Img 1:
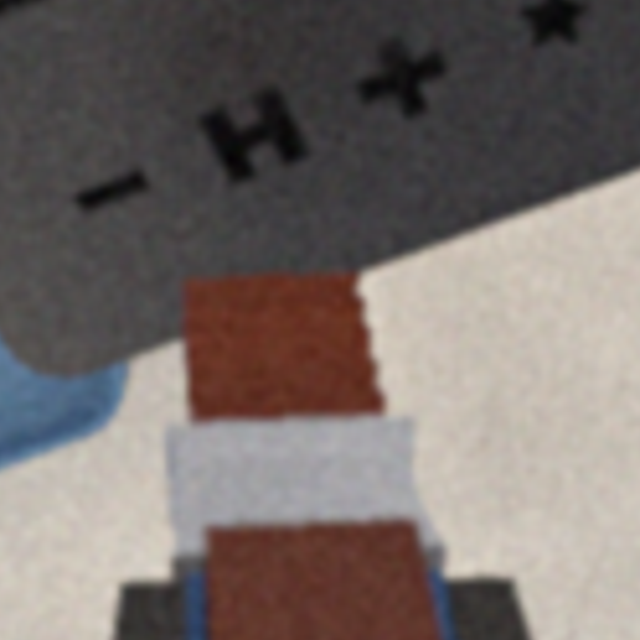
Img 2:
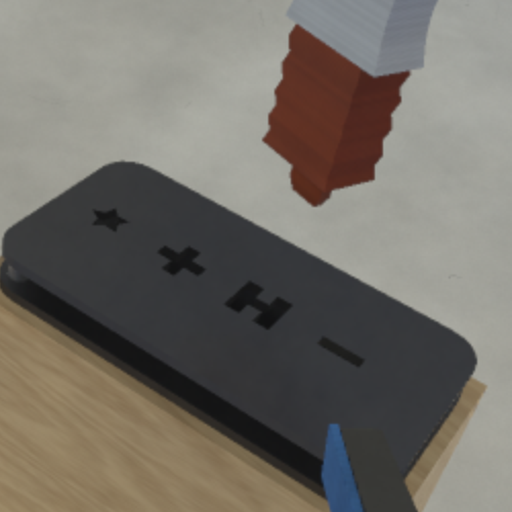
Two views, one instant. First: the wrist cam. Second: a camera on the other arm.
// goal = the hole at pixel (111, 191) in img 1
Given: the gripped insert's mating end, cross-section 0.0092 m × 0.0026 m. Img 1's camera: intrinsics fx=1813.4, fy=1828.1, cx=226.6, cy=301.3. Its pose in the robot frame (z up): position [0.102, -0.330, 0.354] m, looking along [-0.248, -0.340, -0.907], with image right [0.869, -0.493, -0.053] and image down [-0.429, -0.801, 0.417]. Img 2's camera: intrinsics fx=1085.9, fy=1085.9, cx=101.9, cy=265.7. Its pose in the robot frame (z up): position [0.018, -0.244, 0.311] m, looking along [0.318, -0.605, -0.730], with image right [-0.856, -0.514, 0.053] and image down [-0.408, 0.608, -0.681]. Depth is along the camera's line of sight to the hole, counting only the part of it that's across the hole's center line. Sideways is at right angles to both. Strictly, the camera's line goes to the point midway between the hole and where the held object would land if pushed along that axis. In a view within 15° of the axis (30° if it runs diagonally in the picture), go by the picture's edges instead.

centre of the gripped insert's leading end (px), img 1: (265, 281)
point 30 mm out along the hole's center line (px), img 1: (99, 326)
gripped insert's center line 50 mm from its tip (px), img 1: (306, 587)
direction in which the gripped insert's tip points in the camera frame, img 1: [-0.05, -0.55, 0.83]
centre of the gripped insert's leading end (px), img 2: (306, 197)
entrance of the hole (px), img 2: (340, 351)
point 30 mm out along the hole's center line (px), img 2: (388, 234)
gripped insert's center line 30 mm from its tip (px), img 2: (347, 56)
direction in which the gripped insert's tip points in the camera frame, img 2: [-0.13, 0.79, 0.60]
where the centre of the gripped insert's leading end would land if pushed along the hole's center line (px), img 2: (273, 297)
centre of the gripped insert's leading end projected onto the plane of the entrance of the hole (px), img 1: (259, 167)

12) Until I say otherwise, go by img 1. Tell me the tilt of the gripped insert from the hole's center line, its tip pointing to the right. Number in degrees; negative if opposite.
-2.6

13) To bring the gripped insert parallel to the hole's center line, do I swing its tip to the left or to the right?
right

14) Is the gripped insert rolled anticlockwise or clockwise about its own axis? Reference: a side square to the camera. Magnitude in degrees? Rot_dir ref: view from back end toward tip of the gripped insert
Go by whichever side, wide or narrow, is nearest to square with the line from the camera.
clockwise, 6.9 deg

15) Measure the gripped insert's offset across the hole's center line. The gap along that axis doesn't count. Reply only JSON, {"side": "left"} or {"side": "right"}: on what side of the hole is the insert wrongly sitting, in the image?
{"side": "right"}

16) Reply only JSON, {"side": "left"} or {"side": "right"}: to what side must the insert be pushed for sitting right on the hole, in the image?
{"side": "left"}

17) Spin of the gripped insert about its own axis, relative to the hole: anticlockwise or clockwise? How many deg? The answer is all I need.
clockwise, 23.3 deg

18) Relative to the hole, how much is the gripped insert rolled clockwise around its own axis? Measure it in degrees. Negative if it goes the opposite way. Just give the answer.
+23.3

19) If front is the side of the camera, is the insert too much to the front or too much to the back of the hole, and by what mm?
Too much to the front, 4 mm.

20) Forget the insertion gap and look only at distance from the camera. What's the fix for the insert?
Move it away from the camera.

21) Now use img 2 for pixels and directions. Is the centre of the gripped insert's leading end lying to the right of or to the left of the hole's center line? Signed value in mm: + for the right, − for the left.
-16

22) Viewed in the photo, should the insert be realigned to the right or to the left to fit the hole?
Right

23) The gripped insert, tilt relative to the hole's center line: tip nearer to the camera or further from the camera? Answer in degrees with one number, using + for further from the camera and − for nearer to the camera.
-2.0

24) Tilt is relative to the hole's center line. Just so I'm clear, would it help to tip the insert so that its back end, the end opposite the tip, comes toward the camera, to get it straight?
Yes
